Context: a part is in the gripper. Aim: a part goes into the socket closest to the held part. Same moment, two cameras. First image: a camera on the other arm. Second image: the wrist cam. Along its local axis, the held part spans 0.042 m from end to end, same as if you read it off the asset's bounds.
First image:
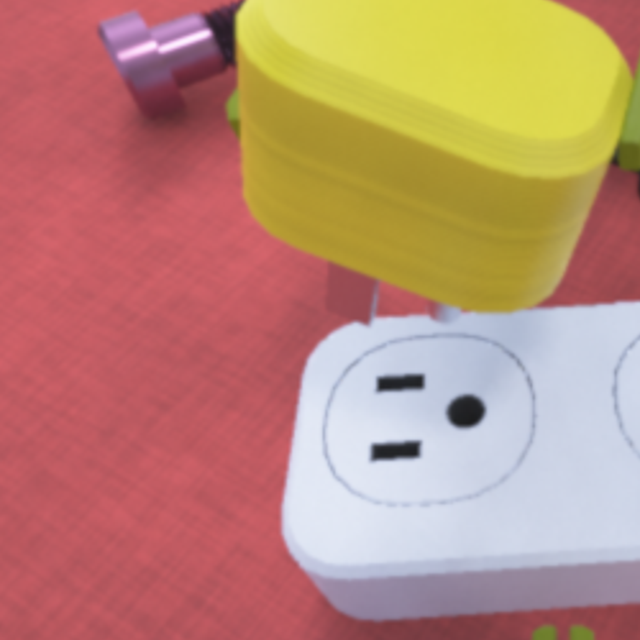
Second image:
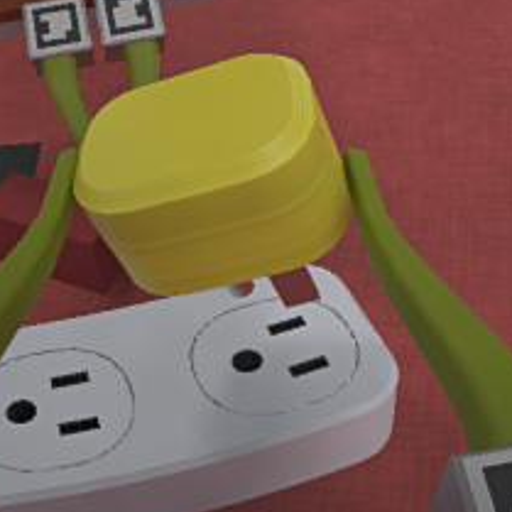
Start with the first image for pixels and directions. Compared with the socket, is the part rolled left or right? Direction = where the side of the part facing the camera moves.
left
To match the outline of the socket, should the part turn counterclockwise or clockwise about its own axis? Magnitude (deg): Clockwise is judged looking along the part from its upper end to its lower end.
counterclockwise, 18°
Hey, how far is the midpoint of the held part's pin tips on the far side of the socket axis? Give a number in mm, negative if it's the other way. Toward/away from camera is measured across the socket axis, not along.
3
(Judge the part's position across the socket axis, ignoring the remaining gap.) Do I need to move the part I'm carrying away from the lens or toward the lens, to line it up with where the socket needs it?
I need to move it toward the lens.
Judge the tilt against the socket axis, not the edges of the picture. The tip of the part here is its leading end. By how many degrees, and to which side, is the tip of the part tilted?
16° to the left
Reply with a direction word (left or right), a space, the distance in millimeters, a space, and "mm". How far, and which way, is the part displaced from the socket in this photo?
right 1 mm
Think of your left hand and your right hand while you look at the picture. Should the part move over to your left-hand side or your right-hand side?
It should move over to the left-hand side.
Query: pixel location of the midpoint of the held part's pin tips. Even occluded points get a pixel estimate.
[403, 297]
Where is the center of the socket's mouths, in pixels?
[429, 413]
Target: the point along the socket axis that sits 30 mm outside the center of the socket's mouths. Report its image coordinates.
[394, 297]
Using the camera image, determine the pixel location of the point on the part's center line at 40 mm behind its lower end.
[449, 49]
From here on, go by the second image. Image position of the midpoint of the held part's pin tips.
[273, 282]
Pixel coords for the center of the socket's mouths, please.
[274, 352]
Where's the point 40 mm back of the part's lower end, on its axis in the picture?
[189, 129]
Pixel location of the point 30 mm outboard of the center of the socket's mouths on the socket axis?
[266, 253]
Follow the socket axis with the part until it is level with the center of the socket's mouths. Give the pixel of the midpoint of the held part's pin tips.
[279, 364]
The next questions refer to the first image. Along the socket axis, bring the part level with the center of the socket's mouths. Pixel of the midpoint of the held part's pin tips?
[431, 395]
